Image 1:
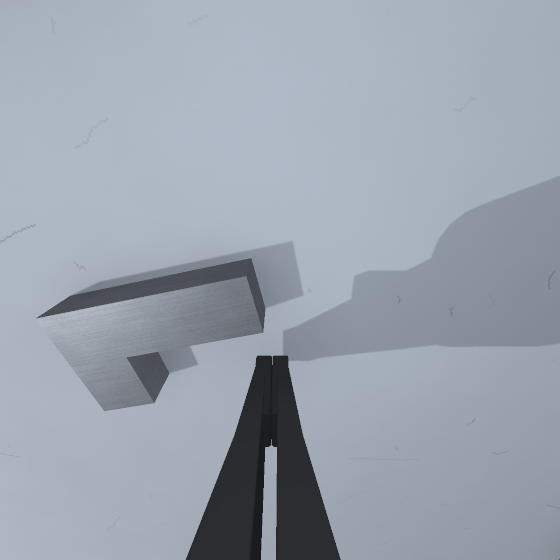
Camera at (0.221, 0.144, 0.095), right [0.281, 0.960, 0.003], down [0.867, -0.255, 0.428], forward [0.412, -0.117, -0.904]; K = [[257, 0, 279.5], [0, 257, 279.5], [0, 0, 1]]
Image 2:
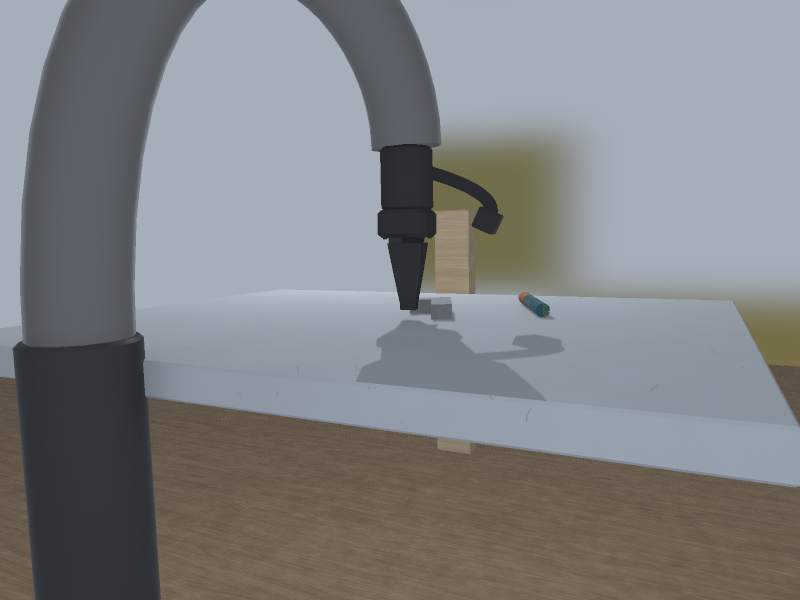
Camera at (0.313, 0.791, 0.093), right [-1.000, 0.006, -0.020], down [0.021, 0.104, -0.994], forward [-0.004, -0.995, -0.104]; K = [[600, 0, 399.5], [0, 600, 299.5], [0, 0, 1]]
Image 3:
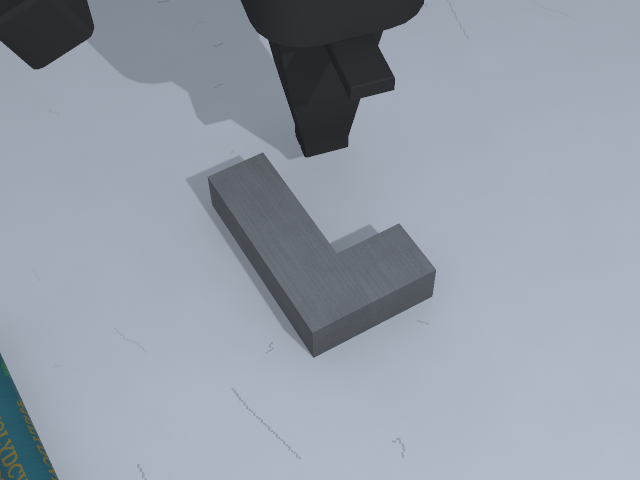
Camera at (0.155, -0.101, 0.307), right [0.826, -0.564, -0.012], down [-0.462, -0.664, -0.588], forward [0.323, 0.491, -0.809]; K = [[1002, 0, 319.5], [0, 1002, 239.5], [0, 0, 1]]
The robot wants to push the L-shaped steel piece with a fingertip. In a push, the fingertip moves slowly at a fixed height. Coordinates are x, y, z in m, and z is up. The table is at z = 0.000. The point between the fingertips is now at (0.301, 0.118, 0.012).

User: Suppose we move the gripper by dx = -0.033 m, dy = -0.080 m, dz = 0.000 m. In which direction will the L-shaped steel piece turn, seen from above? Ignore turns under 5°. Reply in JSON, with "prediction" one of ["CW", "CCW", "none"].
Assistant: {"prediction": "CW"}

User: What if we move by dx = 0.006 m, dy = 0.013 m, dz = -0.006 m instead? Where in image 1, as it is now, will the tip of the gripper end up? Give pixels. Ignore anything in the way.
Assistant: (304, 363)

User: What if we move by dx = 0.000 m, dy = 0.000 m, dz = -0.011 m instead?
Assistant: (273, 353)
